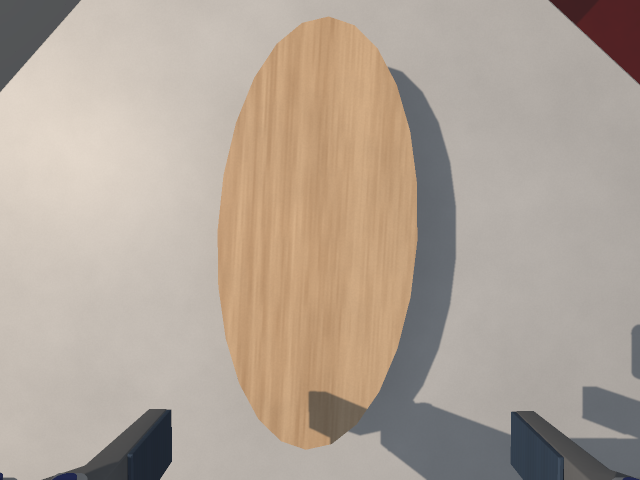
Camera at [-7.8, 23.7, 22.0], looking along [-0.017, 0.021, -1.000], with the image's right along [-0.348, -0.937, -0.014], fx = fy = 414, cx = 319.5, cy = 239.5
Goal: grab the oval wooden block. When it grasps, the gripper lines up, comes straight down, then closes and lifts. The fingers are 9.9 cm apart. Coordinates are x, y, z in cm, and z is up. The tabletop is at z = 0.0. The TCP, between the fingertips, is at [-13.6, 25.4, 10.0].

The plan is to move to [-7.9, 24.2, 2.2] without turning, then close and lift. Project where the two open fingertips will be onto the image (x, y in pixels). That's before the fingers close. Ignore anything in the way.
[214, 235] and [421, 235]

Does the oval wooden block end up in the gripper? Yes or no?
Yes

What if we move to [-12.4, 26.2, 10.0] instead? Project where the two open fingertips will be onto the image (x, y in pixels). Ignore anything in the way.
[133, 405] and [471, 407]

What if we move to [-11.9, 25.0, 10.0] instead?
[166, 376] and [506, 377]

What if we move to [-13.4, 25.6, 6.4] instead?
[200, 387] and [462, 388]
